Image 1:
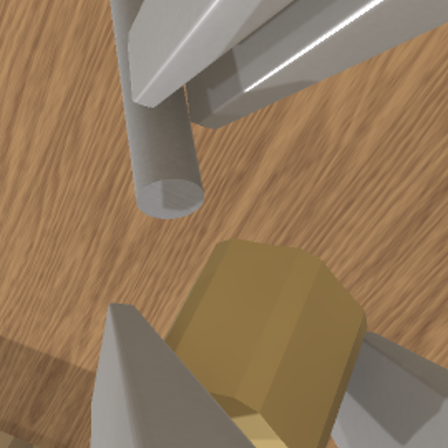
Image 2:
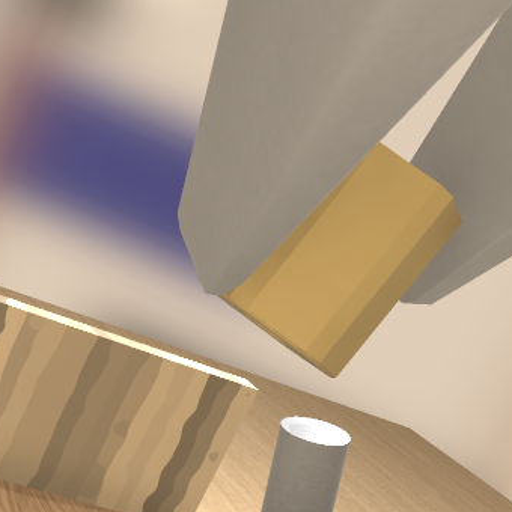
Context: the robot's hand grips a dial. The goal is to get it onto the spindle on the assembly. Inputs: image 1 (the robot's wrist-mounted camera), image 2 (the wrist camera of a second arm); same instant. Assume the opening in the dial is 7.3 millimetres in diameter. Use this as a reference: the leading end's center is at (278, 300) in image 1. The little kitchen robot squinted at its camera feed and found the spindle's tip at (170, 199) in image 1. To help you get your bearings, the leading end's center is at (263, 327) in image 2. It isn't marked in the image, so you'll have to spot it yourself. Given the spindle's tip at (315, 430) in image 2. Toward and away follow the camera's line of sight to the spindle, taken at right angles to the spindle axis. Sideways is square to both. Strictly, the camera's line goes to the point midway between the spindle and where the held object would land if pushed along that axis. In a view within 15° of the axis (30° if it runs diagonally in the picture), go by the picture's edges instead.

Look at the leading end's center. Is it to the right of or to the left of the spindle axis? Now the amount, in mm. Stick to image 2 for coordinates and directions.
left, 7.0 mm
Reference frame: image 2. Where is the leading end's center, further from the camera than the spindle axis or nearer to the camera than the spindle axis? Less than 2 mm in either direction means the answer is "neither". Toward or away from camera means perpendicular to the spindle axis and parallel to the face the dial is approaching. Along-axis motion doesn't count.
nearer
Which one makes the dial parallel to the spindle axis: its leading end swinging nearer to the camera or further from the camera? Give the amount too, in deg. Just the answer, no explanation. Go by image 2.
further, 18 degrees
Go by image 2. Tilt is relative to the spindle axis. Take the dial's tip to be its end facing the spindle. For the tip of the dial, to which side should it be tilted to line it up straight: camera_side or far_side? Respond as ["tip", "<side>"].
["tip", "far_side"]
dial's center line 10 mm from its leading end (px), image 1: (245, 375)
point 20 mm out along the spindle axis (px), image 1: (198, 376)
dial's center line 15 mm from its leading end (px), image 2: (361, 203)
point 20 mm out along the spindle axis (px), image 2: (359, 244)
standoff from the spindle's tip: 11.2 mm
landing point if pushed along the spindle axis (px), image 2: (240, 432)
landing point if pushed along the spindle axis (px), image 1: (256, 207)
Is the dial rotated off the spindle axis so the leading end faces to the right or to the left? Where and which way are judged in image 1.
right
